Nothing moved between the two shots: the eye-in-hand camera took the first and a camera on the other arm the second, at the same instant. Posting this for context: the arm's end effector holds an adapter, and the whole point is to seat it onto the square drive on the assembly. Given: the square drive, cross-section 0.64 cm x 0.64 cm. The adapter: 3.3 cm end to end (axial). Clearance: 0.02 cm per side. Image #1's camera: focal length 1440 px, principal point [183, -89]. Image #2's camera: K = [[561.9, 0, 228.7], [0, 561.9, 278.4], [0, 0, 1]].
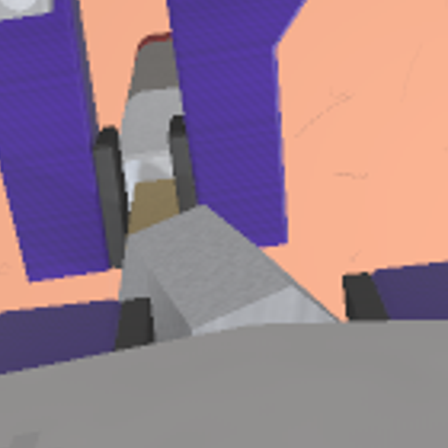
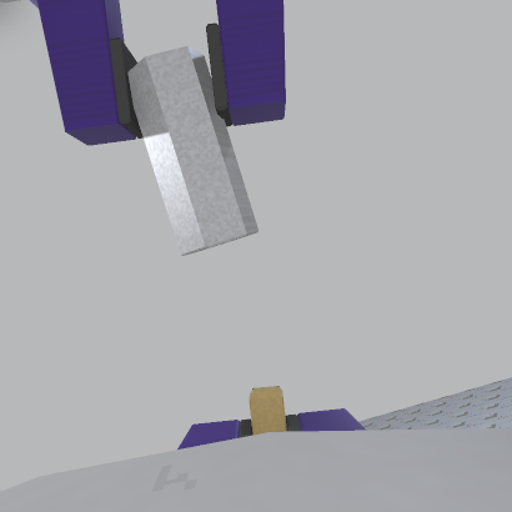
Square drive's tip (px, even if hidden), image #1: [156, 275]
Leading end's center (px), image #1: [190, 285]
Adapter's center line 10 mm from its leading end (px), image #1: [211, 312]
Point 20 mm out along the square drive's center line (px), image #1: [151, 343]
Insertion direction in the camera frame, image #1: [0.00, -0.07, 1.00]
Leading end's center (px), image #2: [220, 244]
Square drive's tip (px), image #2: [265, 389]
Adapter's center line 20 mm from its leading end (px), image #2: [186, 135]
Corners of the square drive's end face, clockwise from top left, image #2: [252, 387], [279, 385], [279, 390], [251, 393]
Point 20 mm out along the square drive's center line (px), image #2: [253, 284]
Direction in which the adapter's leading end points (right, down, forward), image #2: [0.30, 0.95, 0.05]
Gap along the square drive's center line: 27.8 mm
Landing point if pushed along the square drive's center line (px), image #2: [238, 400]
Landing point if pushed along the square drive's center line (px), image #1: [190, 201]
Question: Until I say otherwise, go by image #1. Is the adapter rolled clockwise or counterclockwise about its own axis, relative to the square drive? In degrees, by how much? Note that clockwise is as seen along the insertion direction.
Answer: 16° clockwise
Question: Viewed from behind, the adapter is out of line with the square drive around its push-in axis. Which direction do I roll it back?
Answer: Counterclockwise
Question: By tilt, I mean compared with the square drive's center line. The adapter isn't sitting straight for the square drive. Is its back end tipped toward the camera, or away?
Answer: Toward
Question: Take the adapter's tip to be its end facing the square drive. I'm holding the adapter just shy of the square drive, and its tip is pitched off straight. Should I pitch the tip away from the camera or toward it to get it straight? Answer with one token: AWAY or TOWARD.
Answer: TOWARD
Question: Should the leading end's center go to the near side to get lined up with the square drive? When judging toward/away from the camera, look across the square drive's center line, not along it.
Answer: No
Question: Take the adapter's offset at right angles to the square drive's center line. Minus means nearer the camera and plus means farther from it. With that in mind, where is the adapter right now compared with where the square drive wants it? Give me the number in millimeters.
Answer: -8.4 mm
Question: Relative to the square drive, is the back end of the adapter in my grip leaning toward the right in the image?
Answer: Yes
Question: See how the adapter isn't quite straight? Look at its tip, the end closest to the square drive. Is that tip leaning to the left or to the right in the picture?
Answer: Left
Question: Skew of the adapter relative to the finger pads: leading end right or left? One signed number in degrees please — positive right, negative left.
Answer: -11
